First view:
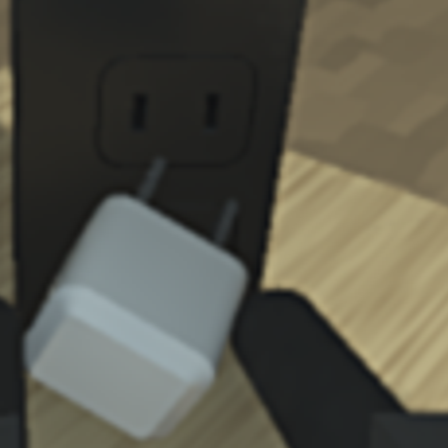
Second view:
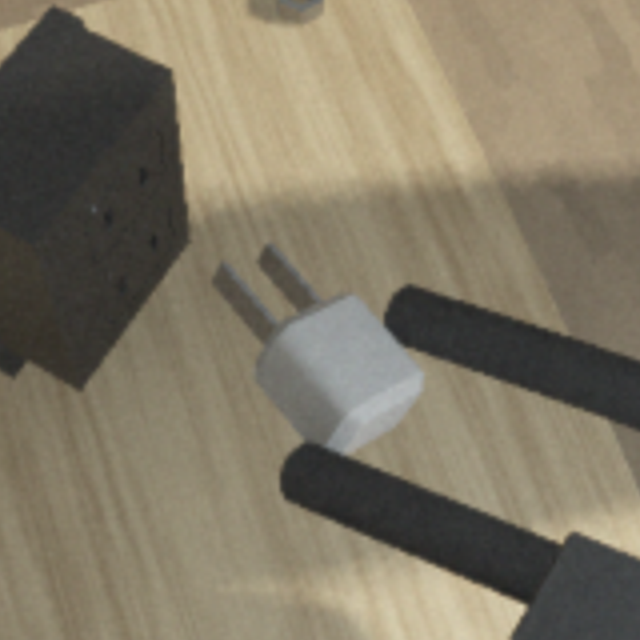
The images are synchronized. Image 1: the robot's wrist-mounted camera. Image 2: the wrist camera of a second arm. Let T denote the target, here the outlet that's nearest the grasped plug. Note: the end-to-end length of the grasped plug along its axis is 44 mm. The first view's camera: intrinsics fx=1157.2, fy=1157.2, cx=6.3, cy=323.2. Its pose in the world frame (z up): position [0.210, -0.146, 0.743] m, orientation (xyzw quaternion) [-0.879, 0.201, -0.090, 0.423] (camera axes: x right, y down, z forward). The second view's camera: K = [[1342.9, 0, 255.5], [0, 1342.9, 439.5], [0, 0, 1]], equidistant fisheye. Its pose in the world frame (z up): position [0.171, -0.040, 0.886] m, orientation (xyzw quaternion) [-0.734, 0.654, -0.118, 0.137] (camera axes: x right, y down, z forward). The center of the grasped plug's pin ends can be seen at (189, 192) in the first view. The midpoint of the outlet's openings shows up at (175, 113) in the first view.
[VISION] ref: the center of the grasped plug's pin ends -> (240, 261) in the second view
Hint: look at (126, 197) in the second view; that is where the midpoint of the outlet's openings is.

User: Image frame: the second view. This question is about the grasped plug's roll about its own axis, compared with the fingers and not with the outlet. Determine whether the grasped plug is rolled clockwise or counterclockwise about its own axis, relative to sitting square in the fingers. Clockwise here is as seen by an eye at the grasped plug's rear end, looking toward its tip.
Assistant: Clockwise
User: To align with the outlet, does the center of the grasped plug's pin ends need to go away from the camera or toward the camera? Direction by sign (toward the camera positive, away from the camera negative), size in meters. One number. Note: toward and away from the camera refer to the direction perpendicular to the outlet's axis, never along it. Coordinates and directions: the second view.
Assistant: -0.0024
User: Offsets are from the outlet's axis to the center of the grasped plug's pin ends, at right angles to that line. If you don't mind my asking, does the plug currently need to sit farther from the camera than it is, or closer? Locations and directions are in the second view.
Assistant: farther
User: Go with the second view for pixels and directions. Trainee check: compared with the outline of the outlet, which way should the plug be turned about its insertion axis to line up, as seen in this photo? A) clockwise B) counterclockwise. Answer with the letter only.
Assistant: B
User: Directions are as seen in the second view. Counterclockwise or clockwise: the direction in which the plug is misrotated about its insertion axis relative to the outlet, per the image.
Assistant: clockwise
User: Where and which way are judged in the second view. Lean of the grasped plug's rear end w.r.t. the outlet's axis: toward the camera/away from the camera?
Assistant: Toward
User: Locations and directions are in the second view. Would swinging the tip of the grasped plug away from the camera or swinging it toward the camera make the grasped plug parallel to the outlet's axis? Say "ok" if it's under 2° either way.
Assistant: Toward
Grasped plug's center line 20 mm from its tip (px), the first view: (155, 268)
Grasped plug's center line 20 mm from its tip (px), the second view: (302, 333)
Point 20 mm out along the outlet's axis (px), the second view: (206, 240)
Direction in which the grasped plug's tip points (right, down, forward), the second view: [-0.61, -0.75, 0.25]
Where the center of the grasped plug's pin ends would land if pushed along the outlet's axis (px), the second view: (122, 197)
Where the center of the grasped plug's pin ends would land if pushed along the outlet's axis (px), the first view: (168, 102)
